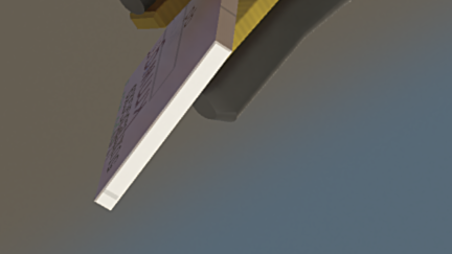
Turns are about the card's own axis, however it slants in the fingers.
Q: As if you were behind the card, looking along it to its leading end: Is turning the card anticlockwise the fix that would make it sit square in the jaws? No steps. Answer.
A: Yes

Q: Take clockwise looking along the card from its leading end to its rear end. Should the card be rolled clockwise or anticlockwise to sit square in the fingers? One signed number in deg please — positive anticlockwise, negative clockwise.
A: -26
